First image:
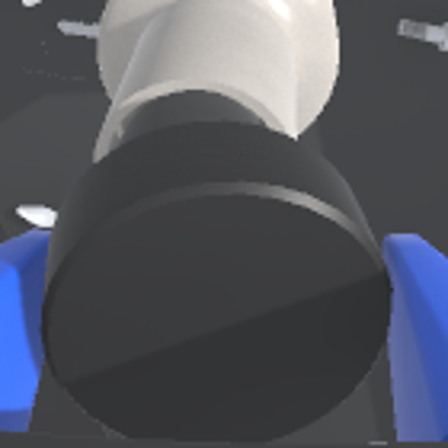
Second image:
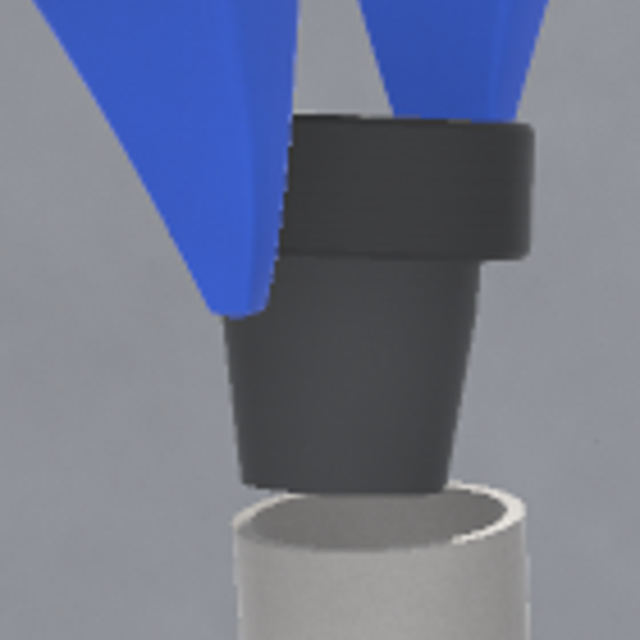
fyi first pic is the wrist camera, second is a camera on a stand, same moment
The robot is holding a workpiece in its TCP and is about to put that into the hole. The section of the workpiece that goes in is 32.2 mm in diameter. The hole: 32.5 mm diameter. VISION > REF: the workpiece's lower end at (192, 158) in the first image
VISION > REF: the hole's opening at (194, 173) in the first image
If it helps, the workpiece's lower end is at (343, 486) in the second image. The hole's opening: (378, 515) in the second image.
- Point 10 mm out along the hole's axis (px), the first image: (189, 204)
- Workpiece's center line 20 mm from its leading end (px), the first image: (202, 224)
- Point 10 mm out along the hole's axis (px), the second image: (373, 437)
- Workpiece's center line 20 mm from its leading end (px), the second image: (348, 326)
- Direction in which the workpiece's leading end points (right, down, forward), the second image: [-0.04, 0.98, 0.20]
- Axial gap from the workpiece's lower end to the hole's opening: 3.4 mm
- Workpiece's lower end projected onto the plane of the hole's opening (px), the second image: (345, 511)
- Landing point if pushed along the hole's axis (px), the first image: (194, 148)

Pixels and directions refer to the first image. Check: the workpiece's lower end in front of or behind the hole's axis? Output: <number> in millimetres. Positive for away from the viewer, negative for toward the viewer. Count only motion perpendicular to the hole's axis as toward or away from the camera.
-5.0

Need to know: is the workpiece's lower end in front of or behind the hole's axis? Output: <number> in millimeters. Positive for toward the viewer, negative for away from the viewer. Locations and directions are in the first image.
5.0

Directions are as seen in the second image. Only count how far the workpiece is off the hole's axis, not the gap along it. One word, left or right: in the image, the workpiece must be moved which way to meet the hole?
right

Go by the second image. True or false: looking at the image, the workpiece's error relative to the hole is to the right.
False

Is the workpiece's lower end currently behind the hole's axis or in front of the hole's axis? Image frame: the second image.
Behind

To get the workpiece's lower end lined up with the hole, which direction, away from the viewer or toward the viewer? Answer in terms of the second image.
Toward
